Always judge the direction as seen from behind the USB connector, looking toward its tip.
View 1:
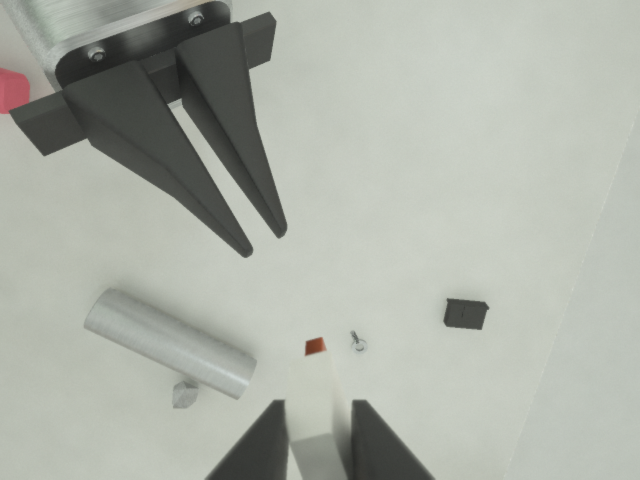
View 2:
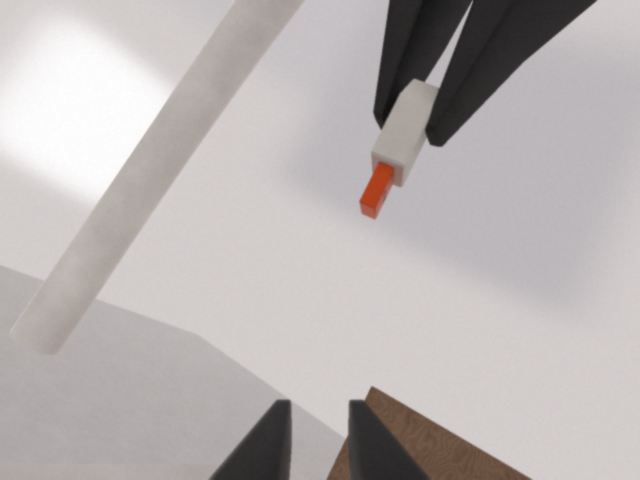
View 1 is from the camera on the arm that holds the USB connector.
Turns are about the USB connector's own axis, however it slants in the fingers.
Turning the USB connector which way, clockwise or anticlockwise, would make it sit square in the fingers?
clockwise
